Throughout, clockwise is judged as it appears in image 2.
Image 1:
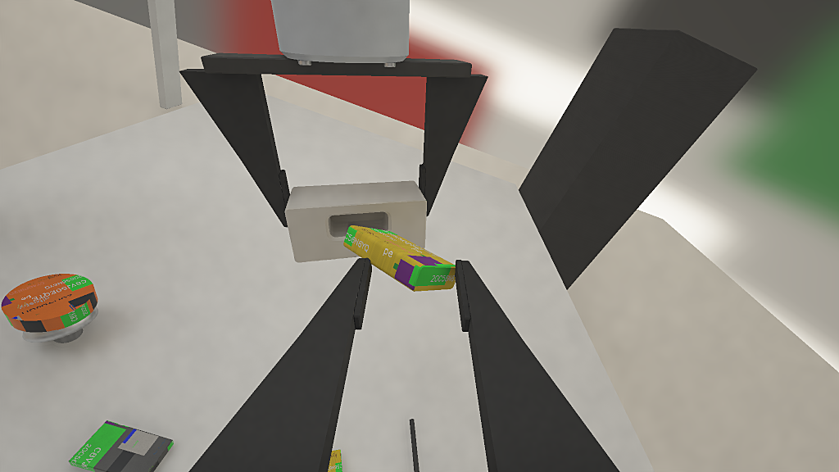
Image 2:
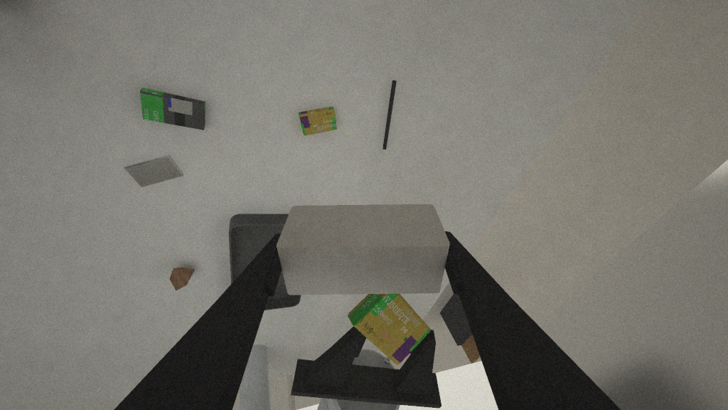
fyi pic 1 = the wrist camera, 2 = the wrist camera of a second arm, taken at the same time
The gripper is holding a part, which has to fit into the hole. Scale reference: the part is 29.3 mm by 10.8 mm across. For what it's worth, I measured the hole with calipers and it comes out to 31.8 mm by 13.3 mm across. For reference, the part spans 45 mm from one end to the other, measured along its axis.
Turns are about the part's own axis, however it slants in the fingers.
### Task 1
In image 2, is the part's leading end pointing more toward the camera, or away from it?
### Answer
toward
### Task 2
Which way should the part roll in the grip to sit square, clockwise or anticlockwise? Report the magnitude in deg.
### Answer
clockwise, 27°
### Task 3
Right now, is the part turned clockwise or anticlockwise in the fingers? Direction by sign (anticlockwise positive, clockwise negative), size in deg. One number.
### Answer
27
